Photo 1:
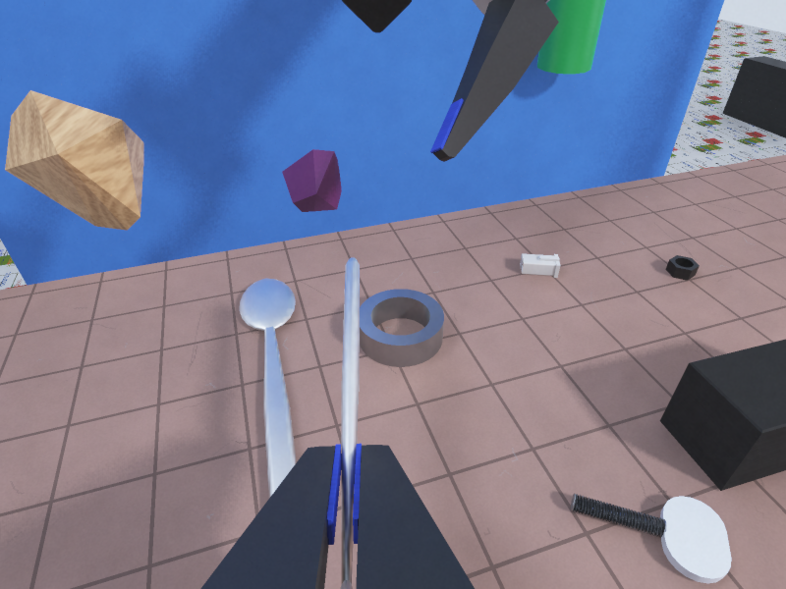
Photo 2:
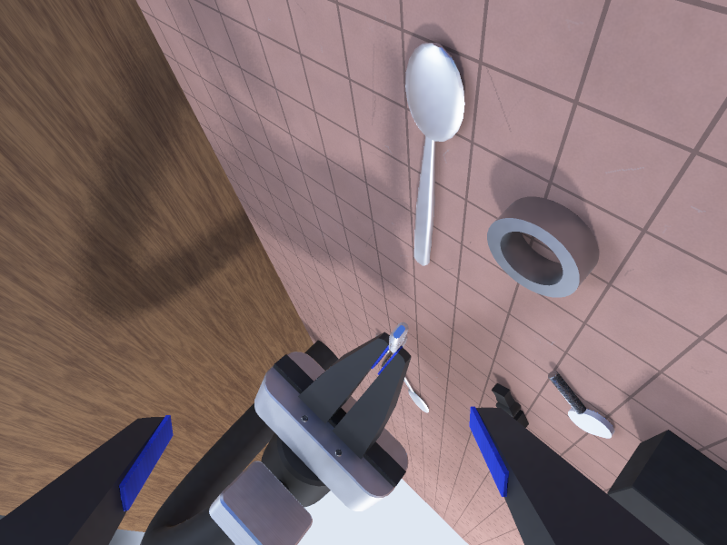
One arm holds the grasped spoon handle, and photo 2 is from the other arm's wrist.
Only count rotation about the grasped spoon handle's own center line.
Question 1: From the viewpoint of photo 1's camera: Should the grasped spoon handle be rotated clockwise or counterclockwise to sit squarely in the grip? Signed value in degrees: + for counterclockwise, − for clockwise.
+4.1

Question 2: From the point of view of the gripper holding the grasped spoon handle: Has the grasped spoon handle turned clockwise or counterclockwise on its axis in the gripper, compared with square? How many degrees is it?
Clockwise, 4.1°
